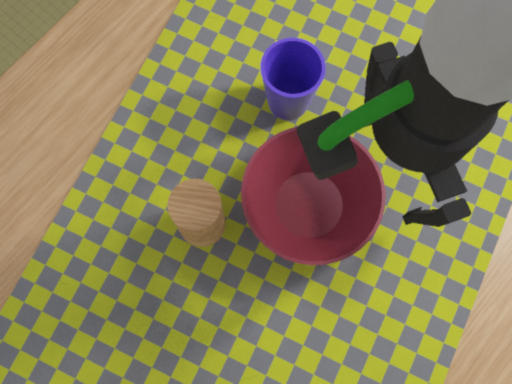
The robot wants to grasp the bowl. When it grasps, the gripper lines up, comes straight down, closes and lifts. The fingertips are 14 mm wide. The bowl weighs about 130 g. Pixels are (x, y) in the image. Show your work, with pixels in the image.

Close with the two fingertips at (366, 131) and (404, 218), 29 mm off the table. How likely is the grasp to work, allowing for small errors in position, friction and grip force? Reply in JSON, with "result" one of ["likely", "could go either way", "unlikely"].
Way in: clear.
Between the pads: nothing. They close 3 mm to the side of it.
Answer: {"result": "unlikely"}
